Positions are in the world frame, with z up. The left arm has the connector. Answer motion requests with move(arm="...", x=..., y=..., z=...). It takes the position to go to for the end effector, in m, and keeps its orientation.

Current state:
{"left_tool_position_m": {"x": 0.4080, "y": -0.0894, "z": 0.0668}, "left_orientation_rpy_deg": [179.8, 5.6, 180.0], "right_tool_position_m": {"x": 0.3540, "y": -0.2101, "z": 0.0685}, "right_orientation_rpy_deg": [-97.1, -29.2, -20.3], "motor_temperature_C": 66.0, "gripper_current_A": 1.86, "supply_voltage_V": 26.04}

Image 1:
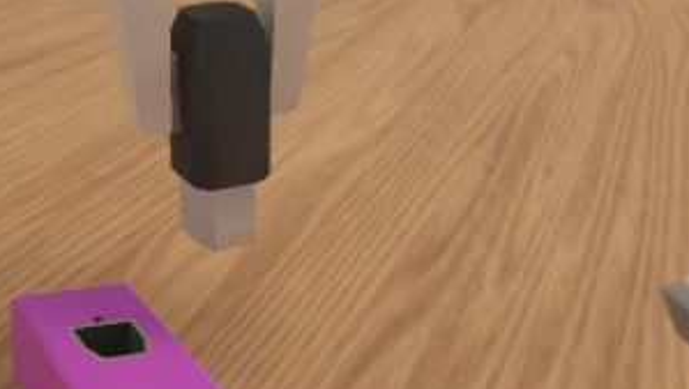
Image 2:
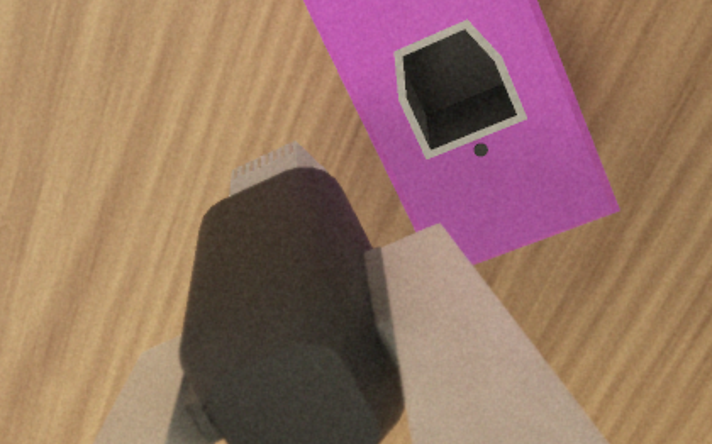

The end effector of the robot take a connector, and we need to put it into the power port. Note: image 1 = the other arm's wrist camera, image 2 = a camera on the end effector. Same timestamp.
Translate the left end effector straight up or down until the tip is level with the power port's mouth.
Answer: move(arm="left", x=0.4080, y=-0.0894, z=0.0445)
